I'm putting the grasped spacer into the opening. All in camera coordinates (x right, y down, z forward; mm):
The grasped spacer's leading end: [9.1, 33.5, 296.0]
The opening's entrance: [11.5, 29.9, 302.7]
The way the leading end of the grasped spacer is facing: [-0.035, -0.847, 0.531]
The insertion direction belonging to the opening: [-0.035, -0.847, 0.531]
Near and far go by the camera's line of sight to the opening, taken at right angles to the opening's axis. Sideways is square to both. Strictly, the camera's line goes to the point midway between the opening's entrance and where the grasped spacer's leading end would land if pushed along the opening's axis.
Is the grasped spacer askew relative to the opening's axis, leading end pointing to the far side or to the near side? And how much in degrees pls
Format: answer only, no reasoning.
0.0 degrees
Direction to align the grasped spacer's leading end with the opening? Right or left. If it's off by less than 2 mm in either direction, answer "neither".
right
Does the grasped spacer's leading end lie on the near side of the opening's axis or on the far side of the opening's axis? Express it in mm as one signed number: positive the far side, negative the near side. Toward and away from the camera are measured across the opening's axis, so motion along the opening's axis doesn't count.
-3.9
